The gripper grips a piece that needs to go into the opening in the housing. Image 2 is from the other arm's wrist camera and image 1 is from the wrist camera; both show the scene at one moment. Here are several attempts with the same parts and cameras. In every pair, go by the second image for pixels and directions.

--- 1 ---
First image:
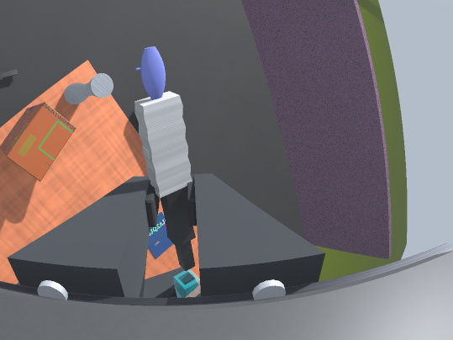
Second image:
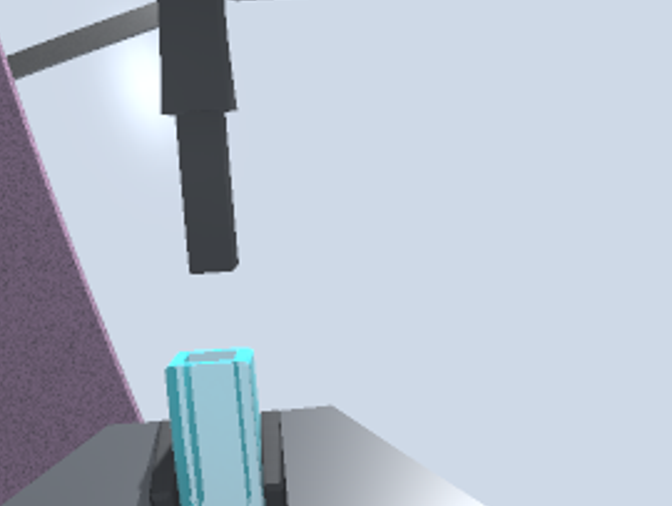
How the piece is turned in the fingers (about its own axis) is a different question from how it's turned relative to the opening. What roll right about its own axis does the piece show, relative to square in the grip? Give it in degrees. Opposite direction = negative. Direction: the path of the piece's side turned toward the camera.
+32
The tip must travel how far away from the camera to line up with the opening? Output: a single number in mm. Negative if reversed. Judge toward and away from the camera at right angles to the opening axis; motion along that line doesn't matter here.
-0.5
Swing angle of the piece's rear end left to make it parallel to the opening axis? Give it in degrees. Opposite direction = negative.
0
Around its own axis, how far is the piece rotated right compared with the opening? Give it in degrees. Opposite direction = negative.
-3
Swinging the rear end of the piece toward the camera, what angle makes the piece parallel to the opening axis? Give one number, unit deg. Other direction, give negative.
-2
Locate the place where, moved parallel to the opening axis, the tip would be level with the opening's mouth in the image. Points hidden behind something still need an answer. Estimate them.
(222, 354)

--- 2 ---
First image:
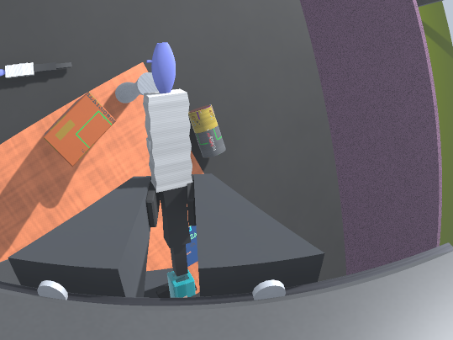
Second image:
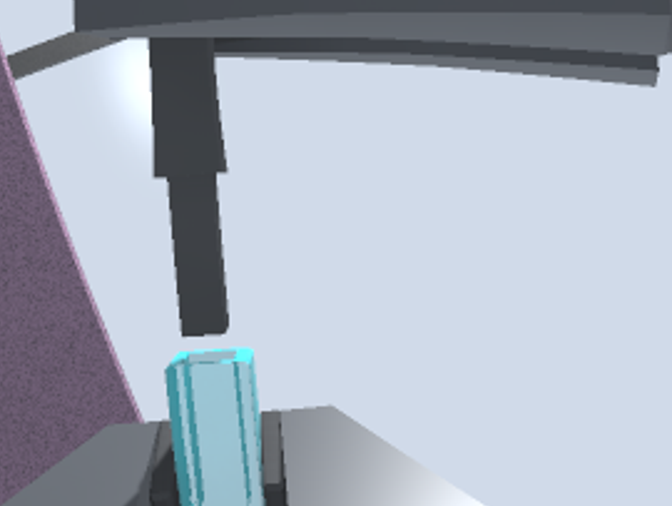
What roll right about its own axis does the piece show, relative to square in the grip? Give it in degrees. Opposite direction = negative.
+21
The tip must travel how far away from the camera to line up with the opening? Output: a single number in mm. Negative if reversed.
-0.2
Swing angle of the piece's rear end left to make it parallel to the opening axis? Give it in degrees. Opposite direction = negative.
0
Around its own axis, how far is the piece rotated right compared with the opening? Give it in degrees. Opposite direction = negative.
0
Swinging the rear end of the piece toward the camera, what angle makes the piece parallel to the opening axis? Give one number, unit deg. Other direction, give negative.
0
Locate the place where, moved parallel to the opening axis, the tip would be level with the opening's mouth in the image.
(208, 356)

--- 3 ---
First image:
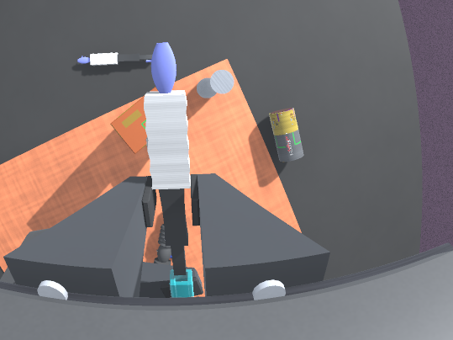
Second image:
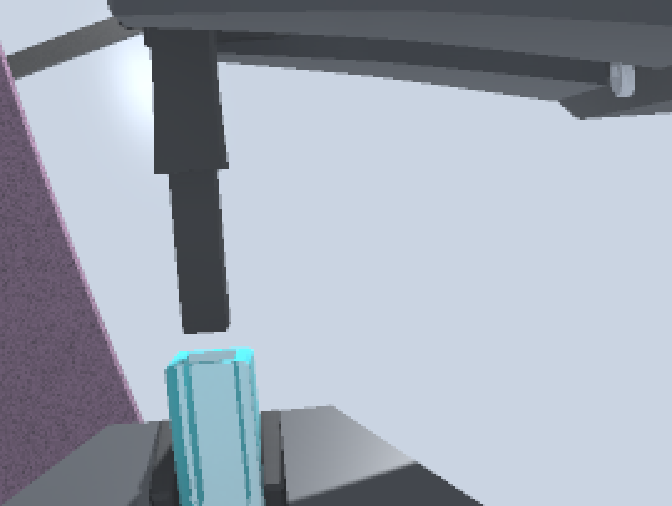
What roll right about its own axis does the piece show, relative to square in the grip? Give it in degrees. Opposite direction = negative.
0
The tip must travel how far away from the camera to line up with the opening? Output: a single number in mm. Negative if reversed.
0.0
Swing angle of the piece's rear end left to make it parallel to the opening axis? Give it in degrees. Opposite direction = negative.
0
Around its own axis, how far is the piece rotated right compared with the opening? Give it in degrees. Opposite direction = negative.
0
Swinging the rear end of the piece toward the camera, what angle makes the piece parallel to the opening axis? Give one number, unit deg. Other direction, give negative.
0
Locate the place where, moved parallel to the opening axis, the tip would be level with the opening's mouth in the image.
(210, 356)
